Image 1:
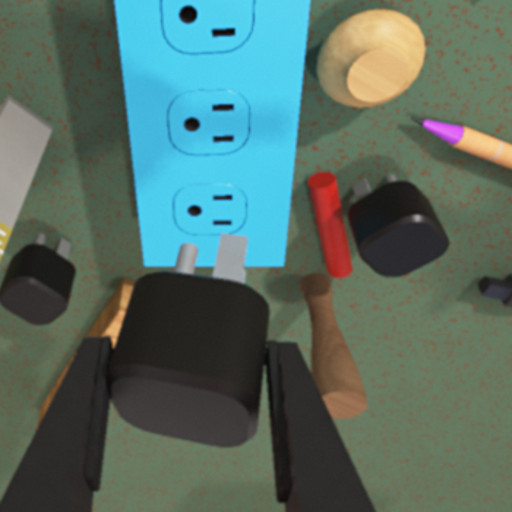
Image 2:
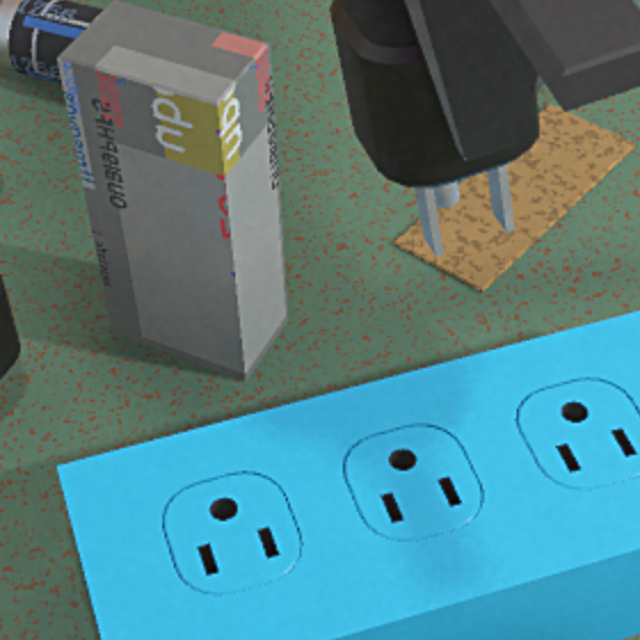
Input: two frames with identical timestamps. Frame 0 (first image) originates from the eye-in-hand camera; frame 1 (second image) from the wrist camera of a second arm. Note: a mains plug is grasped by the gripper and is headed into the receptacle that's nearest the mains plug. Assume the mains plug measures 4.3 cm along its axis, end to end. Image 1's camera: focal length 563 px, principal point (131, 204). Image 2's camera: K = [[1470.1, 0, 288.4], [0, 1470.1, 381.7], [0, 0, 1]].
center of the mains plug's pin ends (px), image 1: (213, 250)
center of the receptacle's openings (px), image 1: (208, 124)
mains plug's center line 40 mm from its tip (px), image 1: (181, 402)
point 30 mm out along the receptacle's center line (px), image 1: (209, 172)
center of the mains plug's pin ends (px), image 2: (458, 219)
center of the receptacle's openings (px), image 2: (412, 480)
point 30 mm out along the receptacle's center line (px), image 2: (415, 387)
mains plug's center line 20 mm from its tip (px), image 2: (443, 121)
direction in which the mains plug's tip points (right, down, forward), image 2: [0.20, 0.73, 0.65]
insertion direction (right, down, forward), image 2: [0.04, 0.65, 0.76]
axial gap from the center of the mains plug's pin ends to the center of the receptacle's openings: 73 mm
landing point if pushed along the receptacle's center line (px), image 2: (443, 474)
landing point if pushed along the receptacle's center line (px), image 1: (210, 107)
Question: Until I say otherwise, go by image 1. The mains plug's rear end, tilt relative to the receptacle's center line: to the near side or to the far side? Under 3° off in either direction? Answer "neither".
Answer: far side
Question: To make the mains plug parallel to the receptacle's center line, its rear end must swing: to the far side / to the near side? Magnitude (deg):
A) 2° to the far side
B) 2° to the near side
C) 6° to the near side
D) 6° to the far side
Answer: C
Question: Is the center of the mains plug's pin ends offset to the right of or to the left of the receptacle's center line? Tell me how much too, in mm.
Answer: right, 1 mm
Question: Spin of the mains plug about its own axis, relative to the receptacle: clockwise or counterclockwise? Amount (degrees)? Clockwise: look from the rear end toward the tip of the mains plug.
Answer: clockwise, 1°
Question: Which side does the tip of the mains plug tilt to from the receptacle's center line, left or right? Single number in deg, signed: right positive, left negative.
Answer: 10
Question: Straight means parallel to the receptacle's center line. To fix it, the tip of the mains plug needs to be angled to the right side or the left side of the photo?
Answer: It needs to be angled to the left side.
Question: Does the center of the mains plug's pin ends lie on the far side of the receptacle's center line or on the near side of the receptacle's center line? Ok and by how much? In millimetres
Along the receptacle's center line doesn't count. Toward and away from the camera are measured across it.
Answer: near side, 7 mm
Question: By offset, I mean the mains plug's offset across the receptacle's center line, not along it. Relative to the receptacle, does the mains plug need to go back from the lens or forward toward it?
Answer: Back from the lens, 7 mm.
